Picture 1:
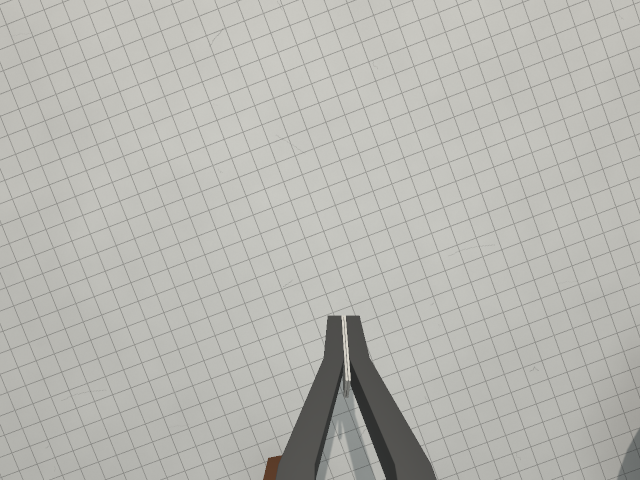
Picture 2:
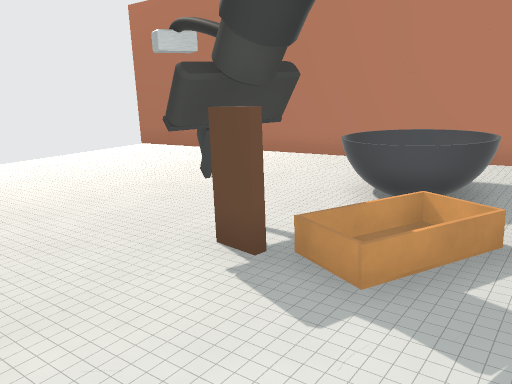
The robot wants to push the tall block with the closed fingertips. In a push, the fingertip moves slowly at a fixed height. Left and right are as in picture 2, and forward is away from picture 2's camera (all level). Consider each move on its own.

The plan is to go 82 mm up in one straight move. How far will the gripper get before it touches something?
All the way

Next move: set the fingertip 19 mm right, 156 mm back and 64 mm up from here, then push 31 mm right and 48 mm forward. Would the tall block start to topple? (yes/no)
yes

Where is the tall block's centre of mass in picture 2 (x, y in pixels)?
(237, 179)
